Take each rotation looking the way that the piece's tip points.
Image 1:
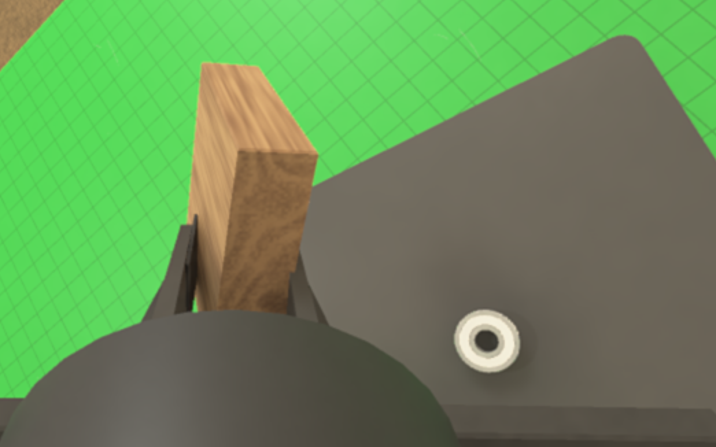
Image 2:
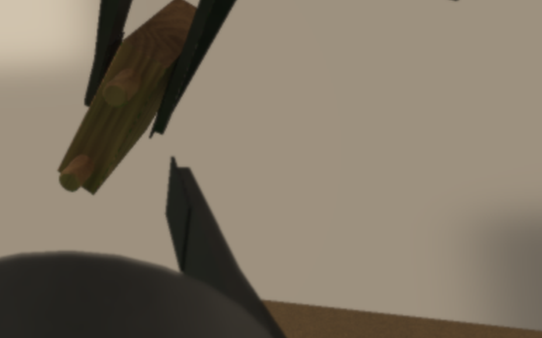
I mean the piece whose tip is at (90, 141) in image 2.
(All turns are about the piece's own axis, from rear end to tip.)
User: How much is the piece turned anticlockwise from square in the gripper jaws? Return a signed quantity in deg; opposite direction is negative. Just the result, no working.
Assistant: +10.5
